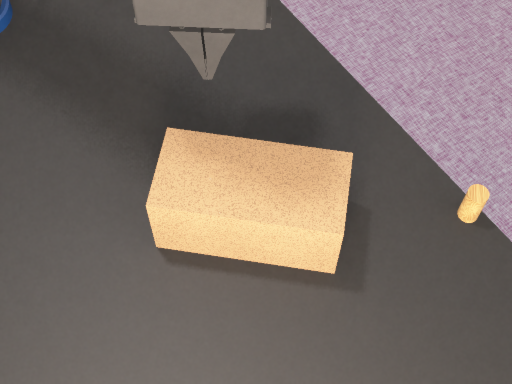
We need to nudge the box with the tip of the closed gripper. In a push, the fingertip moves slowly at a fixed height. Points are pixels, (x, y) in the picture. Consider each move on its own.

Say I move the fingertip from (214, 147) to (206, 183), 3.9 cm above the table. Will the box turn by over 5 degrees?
Yes

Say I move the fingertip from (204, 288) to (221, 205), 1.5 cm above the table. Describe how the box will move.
It slides, and turns clockwise by about 20° (seen from above).
